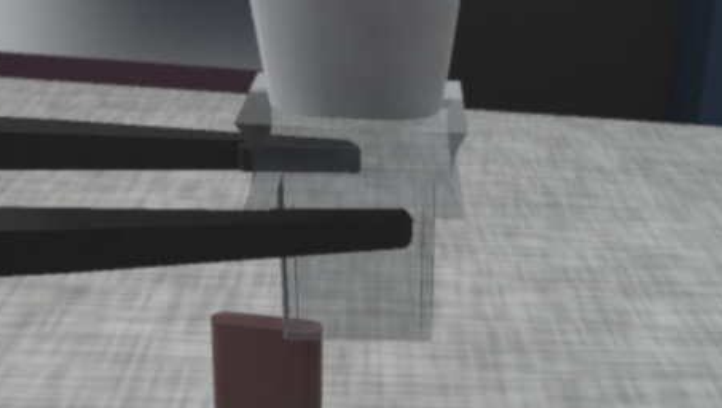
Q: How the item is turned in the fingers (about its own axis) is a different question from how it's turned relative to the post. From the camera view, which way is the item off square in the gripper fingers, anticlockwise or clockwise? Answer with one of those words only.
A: clockwise
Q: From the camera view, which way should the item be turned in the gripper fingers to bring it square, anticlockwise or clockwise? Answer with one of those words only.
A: anticlockwise
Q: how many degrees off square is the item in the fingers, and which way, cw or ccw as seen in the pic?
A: 13.9° cw
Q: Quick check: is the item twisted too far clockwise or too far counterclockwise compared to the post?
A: counterclockwise
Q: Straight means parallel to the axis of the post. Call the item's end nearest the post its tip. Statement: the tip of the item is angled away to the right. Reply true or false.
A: true
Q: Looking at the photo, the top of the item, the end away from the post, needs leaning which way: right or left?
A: right
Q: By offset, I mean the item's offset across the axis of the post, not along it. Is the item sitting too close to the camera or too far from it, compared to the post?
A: Too close
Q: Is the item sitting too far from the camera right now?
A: No
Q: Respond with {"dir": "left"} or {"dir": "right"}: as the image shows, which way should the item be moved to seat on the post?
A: {"dir": "left"}
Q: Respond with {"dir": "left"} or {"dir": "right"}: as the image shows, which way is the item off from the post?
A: {"dir": "right"}
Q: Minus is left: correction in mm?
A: -14.6 mm
